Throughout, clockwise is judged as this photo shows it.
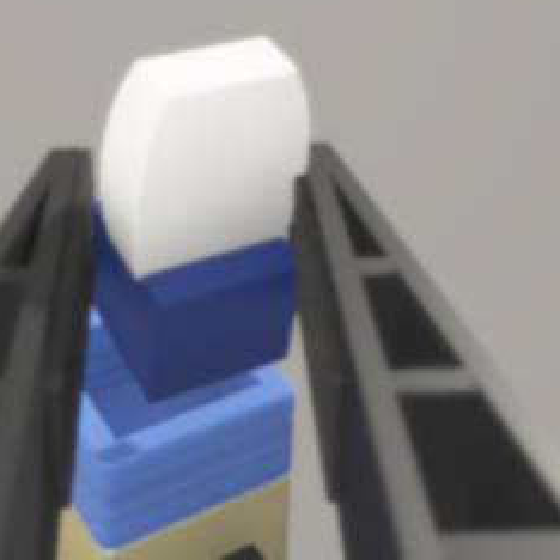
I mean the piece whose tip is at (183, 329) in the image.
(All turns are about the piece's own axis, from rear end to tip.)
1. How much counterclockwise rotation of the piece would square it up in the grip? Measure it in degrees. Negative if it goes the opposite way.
-26.4
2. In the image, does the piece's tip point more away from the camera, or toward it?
Away
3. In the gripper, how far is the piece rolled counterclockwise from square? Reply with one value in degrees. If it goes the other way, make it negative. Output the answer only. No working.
26.4
